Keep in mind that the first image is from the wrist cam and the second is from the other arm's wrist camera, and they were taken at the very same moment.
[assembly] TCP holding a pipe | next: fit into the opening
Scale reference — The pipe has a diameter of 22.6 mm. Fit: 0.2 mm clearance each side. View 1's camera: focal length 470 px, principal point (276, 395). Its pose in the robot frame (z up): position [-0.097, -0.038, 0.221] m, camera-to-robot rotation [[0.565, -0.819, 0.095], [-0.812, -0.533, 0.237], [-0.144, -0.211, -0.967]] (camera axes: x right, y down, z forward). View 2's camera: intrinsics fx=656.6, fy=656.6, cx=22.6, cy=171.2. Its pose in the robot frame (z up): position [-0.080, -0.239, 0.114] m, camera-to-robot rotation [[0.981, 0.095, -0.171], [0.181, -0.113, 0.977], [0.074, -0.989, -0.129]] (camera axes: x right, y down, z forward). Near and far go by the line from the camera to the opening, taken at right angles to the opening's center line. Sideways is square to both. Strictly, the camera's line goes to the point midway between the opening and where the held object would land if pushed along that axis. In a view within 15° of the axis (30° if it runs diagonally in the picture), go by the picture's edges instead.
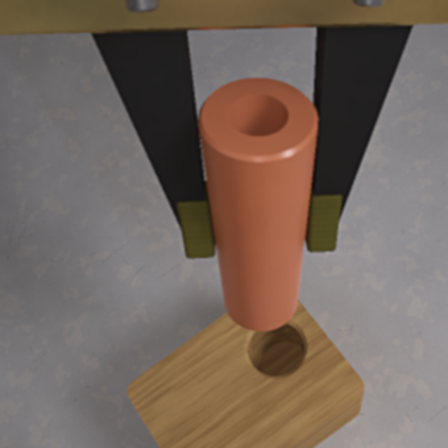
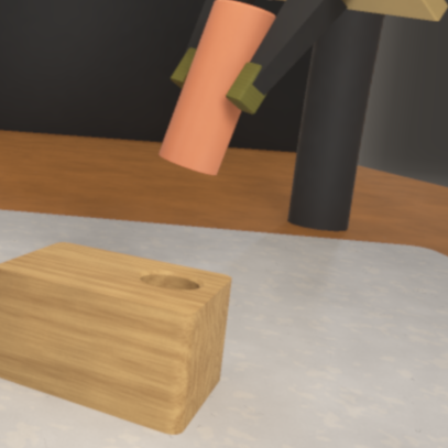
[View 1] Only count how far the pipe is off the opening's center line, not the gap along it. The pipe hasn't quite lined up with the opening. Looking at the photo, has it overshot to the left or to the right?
It has overshot to the right.
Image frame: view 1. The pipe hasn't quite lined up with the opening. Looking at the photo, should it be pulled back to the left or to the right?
It should be pulled back to the left.
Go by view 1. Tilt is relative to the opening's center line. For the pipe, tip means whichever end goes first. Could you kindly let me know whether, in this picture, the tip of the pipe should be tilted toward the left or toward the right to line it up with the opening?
The tip should be tilted toward the right.
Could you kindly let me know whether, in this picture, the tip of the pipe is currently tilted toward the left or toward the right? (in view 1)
The tip is tilted toward the left.
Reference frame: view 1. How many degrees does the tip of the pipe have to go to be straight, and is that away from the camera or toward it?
6°, away from the camera
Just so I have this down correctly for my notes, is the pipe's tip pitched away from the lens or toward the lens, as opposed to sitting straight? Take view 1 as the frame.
Toward
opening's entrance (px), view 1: (275, 347)
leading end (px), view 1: (260, 299)
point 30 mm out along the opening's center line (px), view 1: (262, 320)
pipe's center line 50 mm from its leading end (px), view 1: (258, 161)
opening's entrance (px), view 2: (170, 279)
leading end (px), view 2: (187, 164)
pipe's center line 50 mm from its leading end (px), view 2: (235, 36)
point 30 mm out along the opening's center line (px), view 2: (178, 204)
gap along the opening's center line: 45.8 mm
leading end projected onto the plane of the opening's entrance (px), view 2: (174, 281)
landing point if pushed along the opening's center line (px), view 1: (281, 346)
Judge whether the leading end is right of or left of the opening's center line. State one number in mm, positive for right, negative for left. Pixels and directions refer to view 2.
1.9
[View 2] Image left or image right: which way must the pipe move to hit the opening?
Image left
